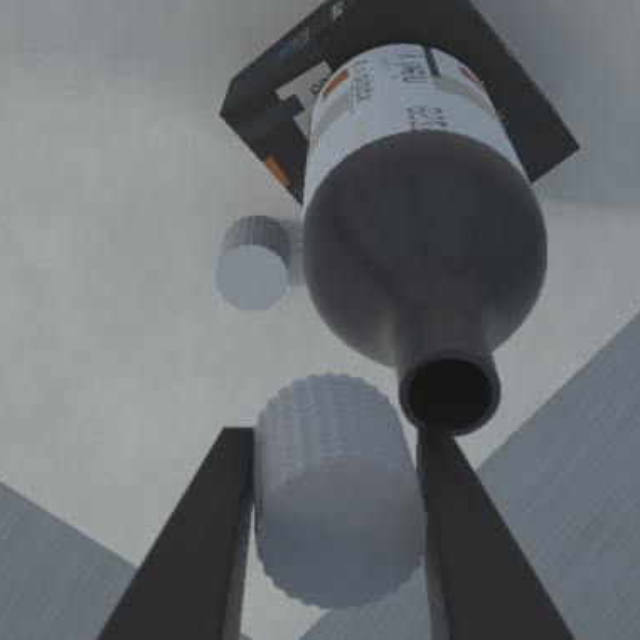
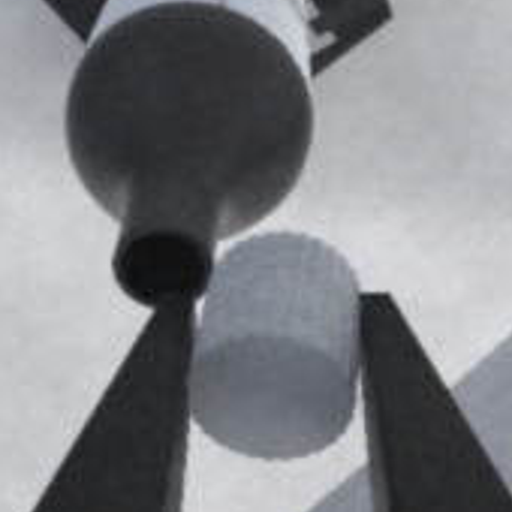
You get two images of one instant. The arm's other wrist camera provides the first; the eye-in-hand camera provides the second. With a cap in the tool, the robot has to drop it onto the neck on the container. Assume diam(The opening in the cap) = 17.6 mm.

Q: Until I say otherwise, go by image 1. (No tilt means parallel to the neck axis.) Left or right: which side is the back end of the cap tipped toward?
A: Right

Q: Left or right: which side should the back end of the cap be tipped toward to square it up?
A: Left

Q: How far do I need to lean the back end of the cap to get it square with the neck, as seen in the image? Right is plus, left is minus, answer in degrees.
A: -6°

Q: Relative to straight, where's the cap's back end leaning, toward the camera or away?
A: It's leaning toward the camera.

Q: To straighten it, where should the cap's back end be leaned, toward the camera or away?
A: It should be leaned away from the camera.

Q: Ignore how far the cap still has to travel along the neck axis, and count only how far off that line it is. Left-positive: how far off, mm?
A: 18.7 mm
